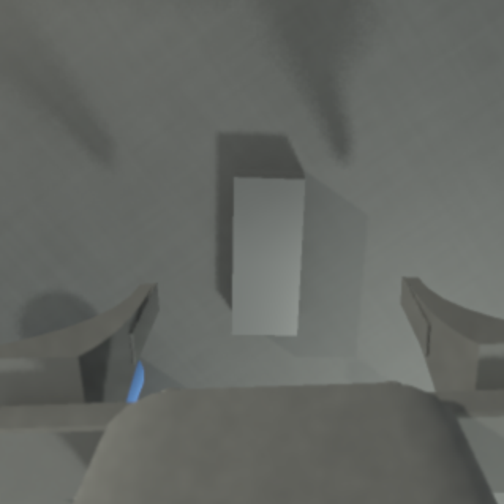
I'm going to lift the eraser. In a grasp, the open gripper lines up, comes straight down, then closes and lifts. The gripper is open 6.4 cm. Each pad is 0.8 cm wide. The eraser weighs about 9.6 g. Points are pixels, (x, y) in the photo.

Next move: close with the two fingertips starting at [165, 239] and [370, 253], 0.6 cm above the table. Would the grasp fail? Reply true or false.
false
